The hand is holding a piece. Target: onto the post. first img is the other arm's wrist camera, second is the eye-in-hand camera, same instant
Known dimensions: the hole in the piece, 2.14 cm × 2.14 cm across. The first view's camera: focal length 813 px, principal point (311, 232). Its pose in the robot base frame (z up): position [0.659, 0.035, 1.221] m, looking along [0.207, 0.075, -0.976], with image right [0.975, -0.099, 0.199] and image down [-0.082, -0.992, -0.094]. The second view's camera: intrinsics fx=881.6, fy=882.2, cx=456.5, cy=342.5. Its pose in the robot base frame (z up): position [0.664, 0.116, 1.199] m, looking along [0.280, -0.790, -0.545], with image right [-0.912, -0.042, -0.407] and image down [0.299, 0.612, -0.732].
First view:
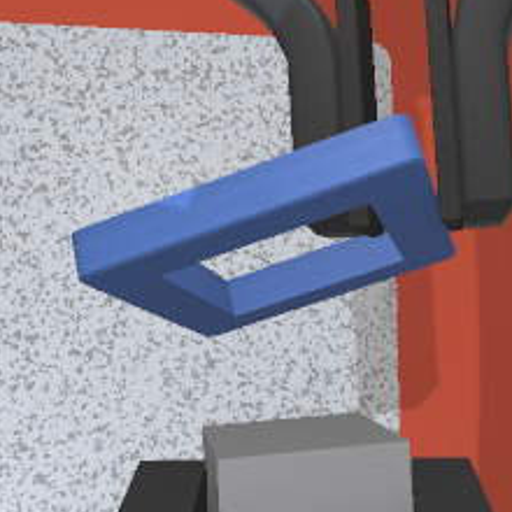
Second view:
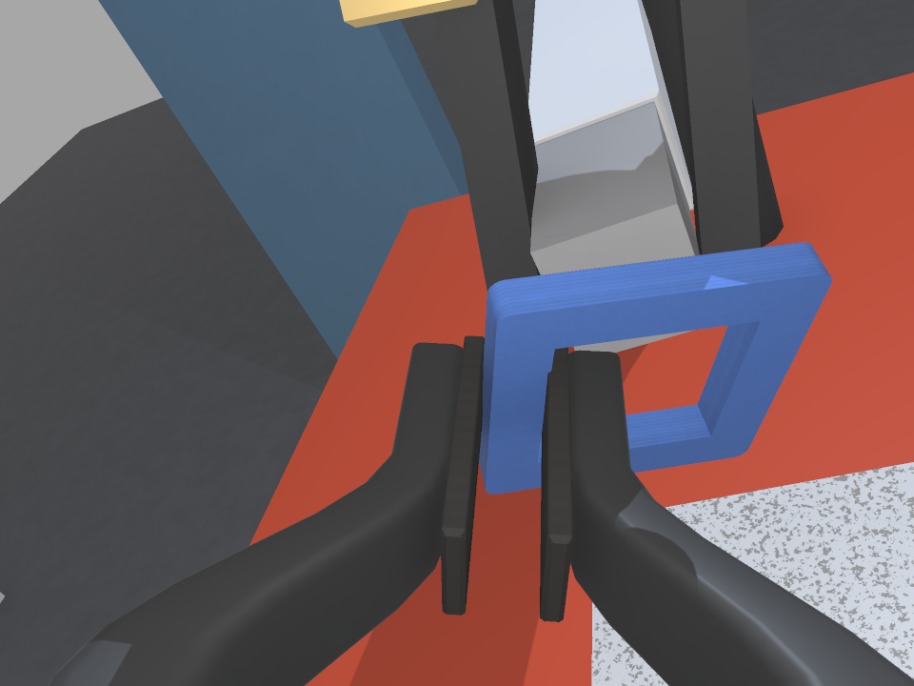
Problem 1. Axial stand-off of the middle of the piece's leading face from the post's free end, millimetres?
17.8 mm
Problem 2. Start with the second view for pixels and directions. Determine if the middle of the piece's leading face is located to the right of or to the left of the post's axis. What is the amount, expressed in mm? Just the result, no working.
Left, 0.7 mm
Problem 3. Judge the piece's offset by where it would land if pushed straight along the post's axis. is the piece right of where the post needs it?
no
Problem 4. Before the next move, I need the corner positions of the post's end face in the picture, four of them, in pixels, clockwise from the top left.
(530, 252), (677, 203), (717, 323), (580, 362)
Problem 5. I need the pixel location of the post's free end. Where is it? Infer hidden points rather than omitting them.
(625, 288)
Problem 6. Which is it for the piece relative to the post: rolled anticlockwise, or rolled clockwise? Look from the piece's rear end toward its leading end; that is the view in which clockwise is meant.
Clockwise
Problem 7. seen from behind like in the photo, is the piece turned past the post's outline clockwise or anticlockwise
clockwise
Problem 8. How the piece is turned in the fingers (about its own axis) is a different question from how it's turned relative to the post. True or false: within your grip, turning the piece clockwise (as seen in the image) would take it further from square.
True
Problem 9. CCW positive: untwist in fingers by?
+1.8°
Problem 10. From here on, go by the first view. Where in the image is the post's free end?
(297, 432)
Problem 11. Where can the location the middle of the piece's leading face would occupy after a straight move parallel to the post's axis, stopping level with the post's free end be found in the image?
(302, 435)
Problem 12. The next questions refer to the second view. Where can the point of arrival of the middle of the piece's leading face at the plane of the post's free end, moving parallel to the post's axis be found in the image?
(619, 277)
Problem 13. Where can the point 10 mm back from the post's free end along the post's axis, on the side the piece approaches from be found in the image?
(630, 334)
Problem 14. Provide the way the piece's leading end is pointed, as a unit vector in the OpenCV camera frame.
[-0.18, -0.77, 0.62]
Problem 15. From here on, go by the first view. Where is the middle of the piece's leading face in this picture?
(293, 267)
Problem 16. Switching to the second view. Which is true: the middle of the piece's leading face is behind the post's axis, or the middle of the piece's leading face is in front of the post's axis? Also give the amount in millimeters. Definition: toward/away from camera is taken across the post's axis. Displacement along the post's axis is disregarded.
In front, 1.9 mm
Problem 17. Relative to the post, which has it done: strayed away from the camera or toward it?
toward
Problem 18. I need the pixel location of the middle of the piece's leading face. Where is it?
(627, 363)
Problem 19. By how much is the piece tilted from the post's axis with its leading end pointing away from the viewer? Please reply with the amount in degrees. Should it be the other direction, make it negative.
-17.0
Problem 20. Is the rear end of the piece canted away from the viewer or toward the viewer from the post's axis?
Away
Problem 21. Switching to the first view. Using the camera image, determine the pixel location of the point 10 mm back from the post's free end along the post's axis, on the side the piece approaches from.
(292, 339)
